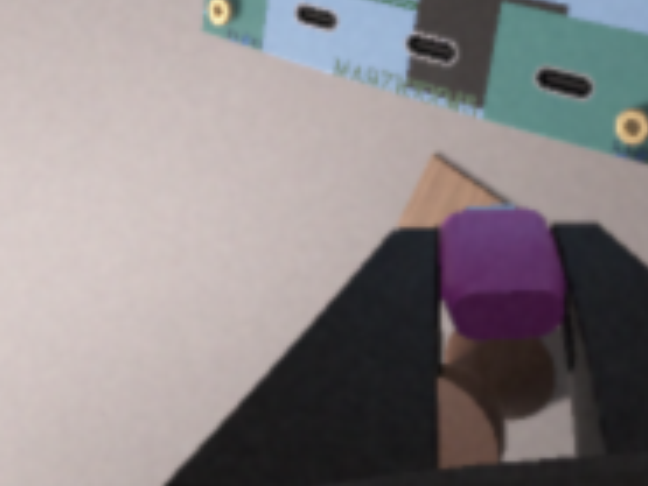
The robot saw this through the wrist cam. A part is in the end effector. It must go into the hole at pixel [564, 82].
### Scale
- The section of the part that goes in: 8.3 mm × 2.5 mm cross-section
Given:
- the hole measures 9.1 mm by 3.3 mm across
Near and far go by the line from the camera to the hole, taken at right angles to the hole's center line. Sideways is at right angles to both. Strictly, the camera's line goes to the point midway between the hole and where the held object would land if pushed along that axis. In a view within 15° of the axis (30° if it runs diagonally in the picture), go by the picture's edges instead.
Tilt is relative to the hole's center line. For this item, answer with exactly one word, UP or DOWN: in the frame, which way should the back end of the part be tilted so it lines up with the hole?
UP

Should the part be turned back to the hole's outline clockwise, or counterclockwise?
clockwise

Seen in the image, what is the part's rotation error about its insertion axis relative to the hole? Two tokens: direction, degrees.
anticlockwise 9.1

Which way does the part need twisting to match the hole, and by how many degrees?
Clockwise, 9.1°

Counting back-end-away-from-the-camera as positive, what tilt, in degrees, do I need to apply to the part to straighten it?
21.5 degrees

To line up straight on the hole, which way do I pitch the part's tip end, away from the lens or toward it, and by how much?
Toward the lens, 21.5°

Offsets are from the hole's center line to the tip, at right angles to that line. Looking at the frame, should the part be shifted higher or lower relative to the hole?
Higher

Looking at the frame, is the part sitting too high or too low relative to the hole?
Too low

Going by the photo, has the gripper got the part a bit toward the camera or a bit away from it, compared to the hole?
A bit away from the camera, 15.9 mm.

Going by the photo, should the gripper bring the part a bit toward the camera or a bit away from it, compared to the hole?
A bit toward the camera, 15.9 mm.
